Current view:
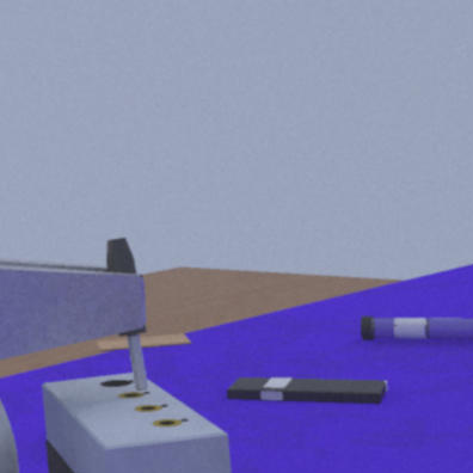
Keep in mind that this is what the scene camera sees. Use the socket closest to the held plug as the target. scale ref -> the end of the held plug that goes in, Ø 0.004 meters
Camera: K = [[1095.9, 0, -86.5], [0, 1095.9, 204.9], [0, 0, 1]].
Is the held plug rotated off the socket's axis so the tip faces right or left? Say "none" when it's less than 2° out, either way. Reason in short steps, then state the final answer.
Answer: Tip at (142, 389)
30 mm back along its center line: (126, 296)
If it were straight, that would be at (134, 297)
The difference has a component of 7.7 px left
At about 3.18 px/mm, that's 7.7 / 3.18 = 2.4 mm
Its upper end leans asin(2.4 / 30) = 5° that way, so its tip points right
Answer: Right
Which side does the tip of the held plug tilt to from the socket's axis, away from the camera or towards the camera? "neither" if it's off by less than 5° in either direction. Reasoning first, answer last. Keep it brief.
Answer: If it were straight, the held plug would be seen about 76° from end-on
It's seen about 83° from end-on
Its upper end leans 83 - 76 = 7° away from the camera, so its tip points towards the camera
Answer: Towards
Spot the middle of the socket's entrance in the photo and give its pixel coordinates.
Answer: (131, 395)
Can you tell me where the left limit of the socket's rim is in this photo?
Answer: (123, 395)
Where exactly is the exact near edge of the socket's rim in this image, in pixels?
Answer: (131, 397)
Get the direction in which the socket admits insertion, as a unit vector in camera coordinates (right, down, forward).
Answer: [0.10, 0.99, 0.06]
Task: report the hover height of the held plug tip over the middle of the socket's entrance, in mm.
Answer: 1.4 mm
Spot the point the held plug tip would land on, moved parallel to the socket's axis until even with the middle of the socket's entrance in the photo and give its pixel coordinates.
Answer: (142, 394)
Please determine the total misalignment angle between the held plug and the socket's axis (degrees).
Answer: 8°
